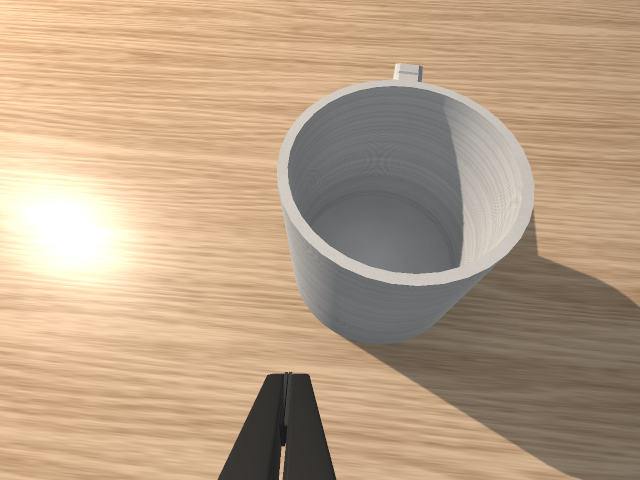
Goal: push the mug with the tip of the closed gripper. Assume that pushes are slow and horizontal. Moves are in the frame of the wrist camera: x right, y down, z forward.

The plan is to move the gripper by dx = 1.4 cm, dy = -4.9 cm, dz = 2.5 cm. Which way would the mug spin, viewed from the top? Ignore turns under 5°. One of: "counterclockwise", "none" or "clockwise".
clockwise
